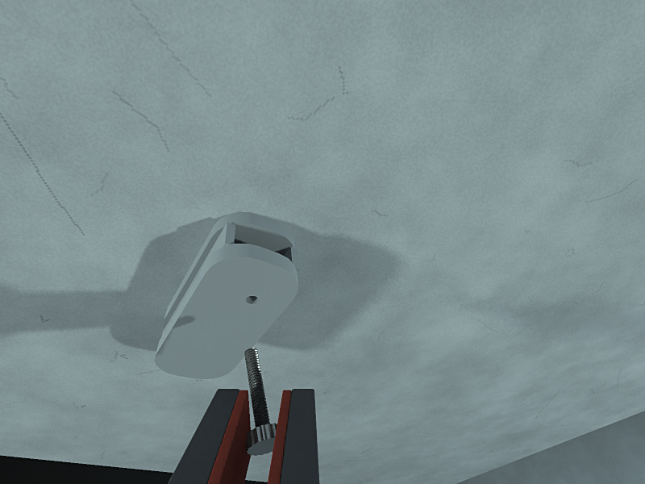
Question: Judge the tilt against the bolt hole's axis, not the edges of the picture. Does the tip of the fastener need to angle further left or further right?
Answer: Further right
